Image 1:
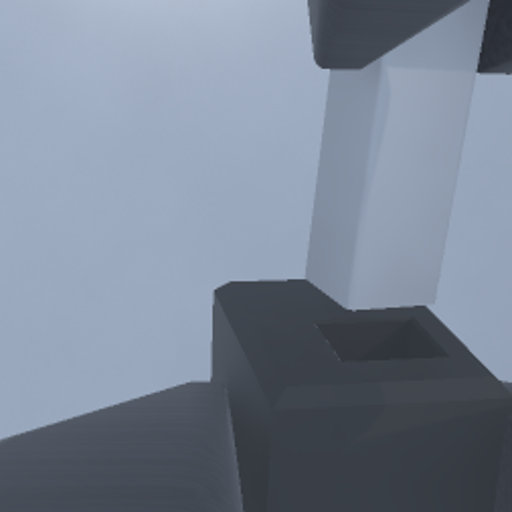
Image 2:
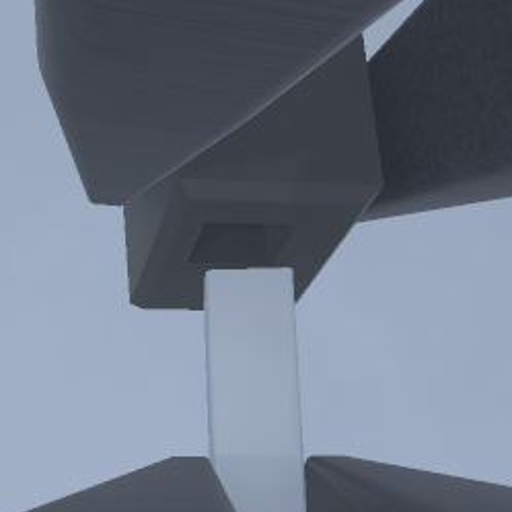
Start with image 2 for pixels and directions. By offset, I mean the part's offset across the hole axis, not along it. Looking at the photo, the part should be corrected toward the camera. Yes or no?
Yes
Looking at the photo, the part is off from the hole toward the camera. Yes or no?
No
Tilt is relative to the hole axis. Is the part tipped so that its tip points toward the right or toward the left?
Its tip points toward the right.
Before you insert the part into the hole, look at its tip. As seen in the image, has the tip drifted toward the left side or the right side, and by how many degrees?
The right side, 3 degrees
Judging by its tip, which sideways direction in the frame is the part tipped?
Right
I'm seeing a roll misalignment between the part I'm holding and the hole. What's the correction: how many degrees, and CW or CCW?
12° CW
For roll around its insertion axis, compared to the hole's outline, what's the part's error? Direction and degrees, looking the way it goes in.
Counterclockwise 12°
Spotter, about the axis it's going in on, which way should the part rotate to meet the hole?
Clockwise
